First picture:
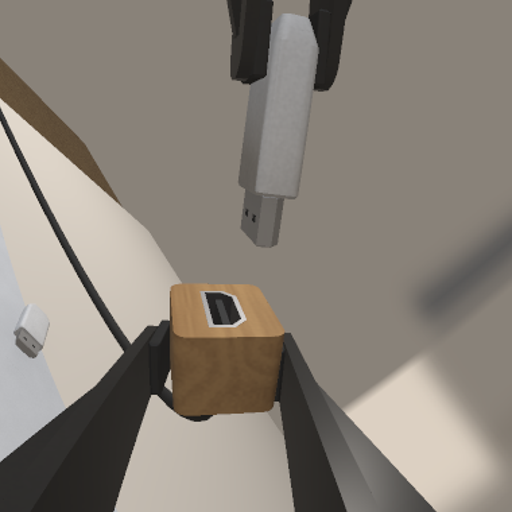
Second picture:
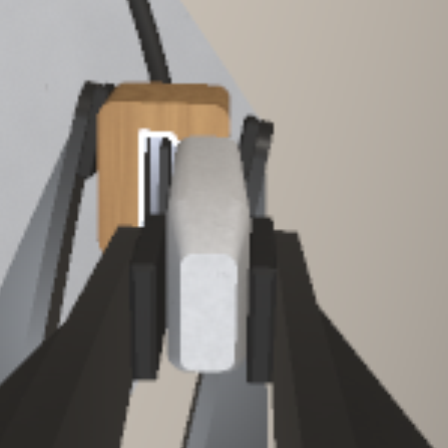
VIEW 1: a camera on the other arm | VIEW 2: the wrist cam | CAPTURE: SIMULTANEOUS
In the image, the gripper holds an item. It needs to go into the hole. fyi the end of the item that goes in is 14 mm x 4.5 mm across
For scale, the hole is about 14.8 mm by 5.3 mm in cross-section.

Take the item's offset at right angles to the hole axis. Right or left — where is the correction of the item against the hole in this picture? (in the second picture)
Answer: Left
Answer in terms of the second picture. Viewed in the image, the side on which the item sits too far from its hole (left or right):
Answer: Right
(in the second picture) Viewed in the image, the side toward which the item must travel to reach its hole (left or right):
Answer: Left
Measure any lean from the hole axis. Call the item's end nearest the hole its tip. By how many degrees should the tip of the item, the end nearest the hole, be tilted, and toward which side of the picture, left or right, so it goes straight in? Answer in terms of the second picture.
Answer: 2° to the right
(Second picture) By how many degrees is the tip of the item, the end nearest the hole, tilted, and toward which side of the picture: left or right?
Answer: 2° to the left
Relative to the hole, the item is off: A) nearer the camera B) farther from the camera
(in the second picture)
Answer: A
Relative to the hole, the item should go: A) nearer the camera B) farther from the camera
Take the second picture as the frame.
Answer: B
